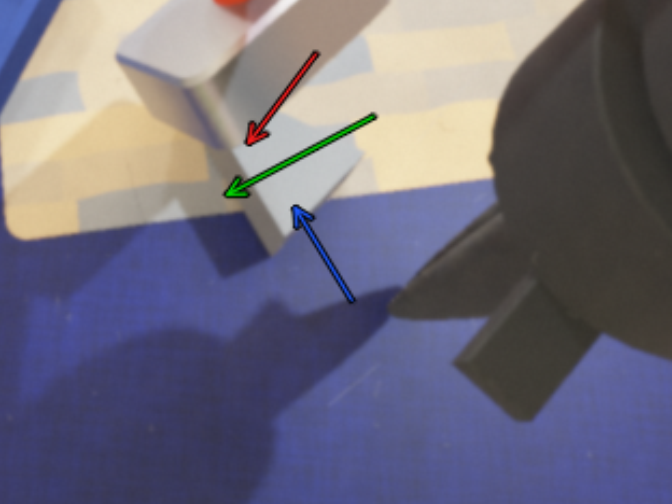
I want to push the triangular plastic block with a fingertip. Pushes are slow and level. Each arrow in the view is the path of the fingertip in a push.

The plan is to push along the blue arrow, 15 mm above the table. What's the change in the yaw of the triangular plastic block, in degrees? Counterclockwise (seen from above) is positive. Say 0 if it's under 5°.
0
